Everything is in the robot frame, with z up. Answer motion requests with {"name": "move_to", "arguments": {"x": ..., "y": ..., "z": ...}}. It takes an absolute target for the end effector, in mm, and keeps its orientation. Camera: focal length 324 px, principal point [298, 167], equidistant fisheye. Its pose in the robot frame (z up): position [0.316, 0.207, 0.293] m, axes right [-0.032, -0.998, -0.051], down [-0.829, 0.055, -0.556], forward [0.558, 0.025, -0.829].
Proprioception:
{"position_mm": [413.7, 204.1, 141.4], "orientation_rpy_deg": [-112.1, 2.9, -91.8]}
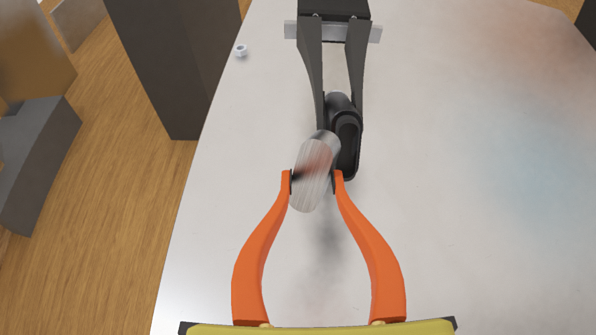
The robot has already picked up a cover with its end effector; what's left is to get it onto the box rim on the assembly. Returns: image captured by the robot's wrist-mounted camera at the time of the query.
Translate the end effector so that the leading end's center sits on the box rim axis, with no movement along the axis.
{"name": "move_to", "arguments": {"x": 415.3, "y": 185.5, "z": 143.9}}
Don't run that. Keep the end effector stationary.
{"name": "move_to", "arguments": {"x": 413.7, "y": 204.1, "z": 141.4}}
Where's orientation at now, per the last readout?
[-112.1, 2.9, -91.8]
